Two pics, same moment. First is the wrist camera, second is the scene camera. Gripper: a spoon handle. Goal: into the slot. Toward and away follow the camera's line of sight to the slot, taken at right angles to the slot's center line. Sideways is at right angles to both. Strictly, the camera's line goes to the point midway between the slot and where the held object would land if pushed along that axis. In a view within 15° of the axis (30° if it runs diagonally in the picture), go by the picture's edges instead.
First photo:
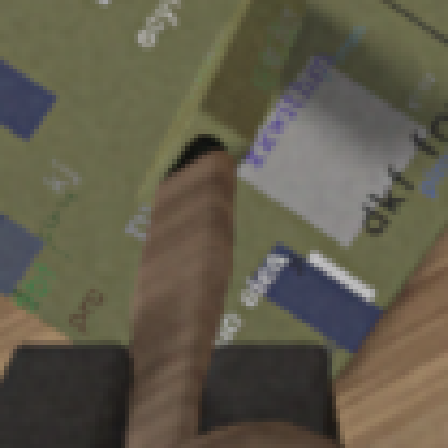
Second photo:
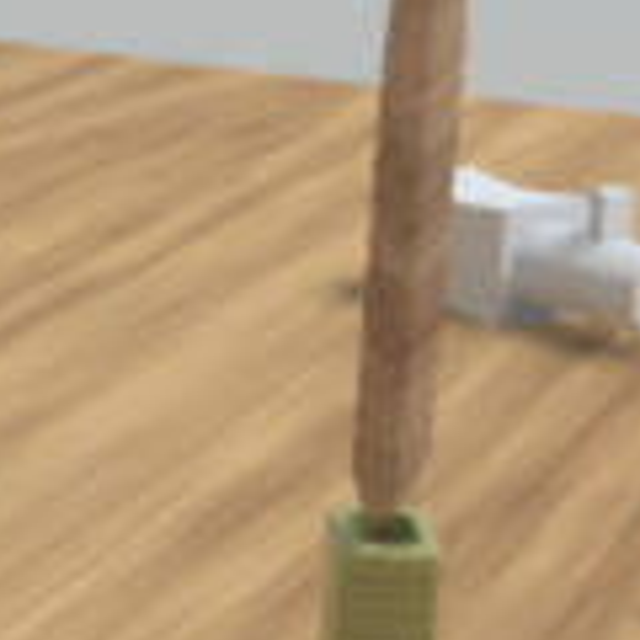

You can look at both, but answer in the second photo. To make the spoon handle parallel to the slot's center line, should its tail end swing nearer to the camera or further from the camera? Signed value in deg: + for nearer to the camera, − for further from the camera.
-16

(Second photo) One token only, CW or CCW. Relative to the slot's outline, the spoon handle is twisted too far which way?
CW

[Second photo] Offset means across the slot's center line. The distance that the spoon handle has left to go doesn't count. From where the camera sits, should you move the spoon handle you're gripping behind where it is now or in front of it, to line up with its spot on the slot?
Behind
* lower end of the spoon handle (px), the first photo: (197, 173)
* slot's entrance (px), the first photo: (193, 174)
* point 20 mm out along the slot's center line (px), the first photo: (150, 270)
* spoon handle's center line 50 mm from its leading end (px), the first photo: (175, 335)
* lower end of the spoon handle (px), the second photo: (388, 502)
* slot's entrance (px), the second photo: (384, 527)
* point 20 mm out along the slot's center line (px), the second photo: (402, 279)
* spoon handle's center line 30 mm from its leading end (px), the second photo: (415, 159)
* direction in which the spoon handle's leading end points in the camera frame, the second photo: [-0.08, 0.87, 0.49]
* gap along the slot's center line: 3 mm
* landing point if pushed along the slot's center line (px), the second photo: (385, 533)
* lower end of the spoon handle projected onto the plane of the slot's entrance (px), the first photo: (202, 161)

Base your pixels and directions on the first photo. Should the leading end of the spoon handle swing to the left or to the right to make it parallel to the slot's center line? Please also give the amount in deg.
right, 4°

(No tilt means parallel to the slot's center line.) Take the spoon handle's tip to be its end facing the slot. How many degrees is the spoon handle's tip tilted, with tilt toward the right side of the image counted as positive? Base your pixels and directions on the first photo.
-4°
